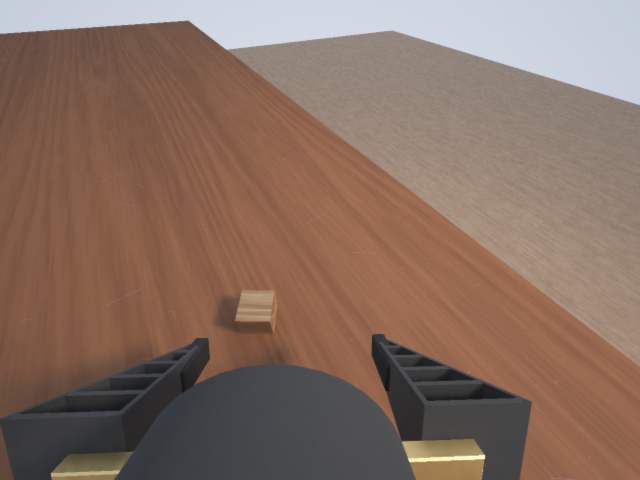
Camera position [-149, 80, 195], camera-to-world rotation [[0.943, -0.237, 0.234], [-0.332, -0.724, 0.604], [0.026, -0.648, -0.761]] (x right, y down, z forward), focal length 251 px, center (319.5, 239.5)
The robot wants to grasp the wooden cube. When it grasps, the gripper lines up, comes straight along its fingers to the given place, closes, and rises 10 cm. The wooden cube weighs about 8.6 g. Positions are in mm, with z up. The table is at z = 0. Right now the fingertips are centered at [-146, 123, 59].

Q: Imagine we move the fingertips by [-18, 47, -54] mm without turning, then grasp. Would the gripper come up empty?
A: No.

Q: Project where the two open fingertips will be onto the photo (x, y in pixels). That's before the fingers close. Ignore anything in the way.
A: [203, 318] and [311, 316]

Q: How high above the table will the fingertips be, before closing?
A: 6 mm

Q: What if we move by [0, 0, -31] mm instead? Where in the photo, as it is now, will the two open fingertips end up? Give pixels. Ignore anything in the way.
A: [225, 364] and [362, 361]

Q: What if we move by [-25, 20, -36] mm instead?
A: [183, 348] and [313, 345]

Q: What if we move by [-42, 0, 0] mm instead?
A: [118, 378] and [295, 373]

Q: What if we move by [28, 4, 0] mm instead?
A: [262, 323] and [412, 320]

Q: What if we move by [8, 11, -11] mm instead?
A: [228, 332] and [371, 329]
